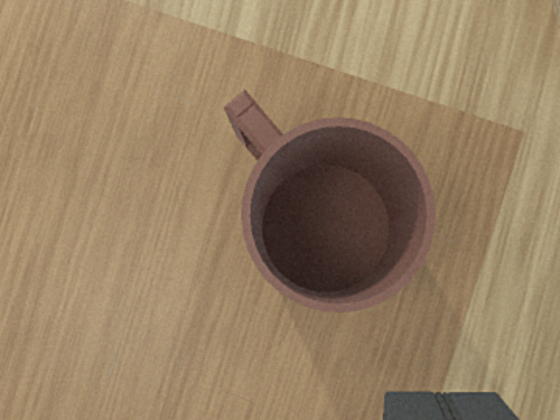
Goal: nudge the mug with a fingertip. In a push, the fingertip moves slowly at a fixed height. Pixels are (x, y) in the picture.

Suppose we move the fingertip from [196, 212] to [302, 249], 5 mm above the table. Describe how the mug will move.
It slides, and turns counterclockwise by about 50° (seen from above).
